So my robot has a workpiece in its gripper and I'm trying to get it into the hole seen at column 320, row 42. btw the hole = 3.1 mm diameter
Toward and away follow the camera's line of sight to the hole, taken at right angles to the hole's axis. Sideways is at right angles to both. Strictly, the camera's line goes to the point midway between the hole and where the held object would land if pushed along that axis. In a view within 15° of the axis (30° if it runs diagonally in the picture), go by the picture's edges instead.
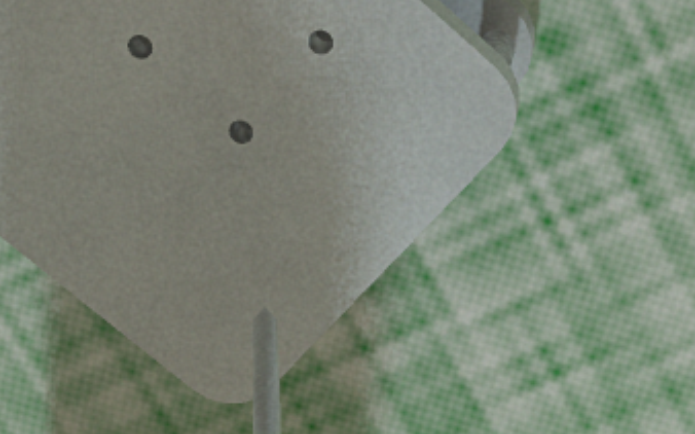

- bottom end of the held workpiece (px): [264, 308]
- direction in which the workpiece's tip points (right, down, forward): [-0.12, -0.50, 0.86]
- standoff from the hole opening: 41.7 mm
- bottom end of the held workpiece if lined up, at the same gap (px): [254, 168]

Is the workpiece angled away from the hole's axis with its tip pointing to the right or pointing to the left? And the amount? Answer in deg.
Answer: left, 10.2°

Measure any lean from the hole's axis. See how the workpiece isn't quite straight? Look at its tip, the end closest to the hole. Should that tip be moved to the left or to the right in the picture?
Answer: Right

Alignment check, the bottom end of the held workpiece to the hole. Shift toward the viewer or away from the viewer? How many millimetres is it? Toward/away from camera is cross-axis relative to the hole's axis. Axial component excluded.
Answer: toward, 14.3 mm

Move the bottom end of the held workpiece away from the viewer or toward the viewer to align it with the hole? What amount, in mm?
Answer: toward, 14.3 mm
